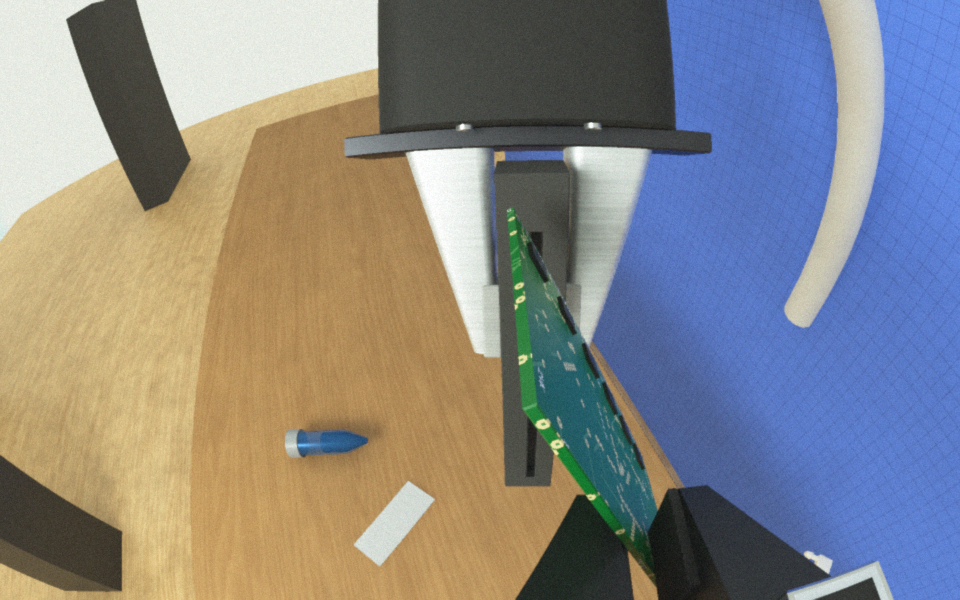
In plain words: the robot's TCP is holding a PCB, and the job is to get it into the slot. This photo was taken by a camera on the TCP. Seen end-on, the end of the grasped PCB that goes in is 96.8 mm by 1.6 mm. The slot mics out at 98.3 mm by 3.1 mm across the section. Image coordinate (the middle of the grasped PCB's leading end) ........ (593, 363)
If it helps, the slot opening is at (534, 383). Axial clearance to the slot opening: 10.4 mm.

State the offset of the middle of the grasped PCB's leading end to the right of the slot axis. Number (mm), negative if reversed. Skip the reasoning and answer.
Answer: 17.6

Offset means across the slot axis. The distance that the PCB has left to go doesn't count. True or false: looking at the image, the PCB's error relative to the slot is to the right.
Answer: True

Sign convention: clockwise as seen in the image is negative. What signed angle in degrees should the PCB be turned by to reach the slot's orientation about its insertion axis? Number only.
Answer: -27

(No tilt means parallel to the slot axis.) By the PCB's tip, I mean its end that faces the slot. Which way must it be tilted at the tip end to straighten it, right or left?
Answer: right

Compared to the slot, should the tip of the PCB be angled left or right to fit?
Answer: Right.

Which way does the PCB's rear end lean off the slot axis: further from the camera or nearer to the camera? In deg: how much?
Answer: 1° further

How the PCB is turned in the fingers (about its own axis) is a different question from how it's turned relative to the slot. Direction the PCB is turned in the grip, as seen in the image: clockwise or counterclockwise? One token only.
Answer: counterclockwise

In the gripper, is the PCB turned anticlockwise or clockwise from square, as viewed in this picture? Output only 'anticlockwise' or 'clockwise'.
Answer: anticlockwise

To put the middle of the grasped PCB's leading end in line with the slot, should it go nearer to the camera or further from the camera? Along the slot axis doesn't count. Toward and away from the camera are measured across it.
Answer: Further
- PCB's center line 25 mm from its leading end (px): (612, 433)
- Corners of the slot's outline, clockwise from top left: (530, 236), (542, 236), (534, 476), (526, 476)
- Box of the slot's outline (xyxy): [526, 236, 542, 476]
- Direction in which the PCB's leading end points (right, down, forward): [0.03, -0.52, 0.86]
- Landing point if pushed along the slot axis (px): (588, 340)
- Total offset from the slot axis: 22.5 mm
